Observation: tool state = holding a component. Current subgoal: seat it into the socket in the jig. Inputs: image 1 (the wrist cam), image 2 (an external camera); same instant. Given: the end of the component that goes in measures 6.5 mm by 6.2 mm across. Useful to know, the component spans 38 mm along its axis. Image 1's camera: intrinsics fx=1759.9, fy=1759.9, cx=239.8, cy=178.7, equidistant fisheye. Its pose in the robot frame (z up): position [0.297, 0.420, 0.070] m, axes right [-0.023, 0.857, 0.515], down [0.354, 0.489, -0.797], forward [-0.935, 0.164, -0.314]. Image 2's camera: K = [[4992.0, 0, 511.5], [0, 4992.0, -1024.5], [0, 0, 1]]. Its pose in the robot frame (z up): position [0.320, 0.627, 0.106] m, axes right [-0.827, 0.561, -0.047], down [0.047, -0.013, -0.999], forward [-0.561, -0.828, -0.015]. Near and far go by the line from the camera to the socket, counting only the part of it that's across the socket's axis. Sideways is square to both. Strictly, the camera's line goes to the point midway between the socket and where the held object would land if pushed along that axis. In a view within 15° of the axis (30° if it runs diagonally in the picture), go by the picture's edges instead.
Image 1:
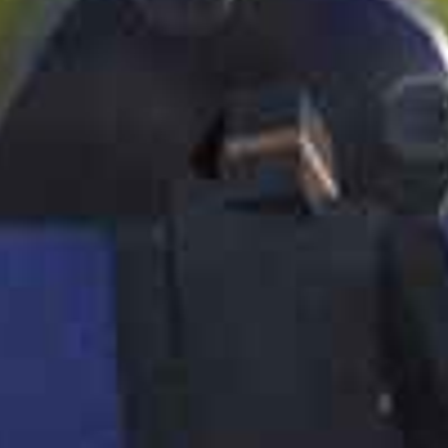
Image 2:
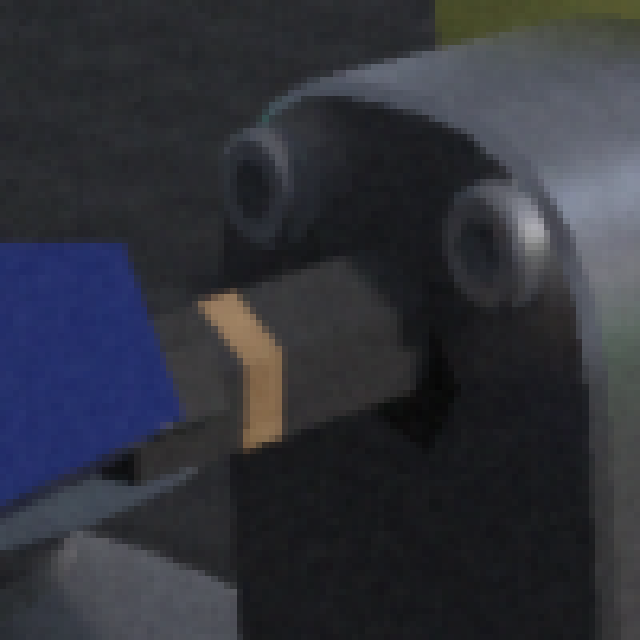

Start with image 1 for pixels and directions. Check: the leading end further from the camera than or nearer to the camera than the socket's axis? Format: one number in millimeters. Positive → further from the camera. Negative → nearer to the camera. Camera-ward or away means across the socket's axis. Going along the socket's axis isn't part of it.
-2.0
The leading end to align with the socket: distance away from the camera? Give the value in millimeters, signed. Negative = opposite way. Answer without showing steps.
2.0
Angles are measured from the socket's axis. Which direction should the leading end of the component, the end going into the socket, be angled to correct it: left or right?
left
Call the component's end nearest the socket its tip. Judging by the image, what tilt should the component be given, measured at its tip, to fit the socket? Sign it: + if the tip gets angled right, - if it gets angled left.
-6°
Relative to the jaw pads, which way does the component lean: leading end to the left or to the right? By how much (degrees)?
right, 6 degrees
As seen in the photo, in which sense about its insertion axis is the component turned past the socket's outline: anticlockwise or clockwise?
anticlockwise
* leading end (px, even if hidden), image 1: (271, 119)
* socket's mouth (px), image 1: (249, 154)
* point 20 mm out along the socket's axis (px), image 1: (286, 319)
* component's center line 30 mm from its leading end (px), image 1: (275, 398)
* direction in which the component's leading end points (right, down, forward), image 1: [0.01, -0.43, 0.90]
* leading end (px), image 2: (398, 318)
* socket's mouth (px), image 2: (409, 375)
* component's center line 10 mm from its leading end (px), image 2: (215, 379)
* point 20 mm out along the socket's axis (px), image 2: (51, 483)
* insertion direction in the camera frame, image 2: [0.75, -0.05, 0.66]
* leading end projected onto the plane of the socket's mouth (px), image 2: (405, 316)
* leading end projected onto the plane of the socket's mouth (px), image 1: (271, 116)
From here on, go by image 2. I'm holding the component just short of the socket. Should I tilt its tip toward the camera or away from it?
Away from the camera.
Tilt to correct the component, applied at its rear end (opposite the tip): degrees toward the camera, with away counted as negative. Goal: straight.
5°
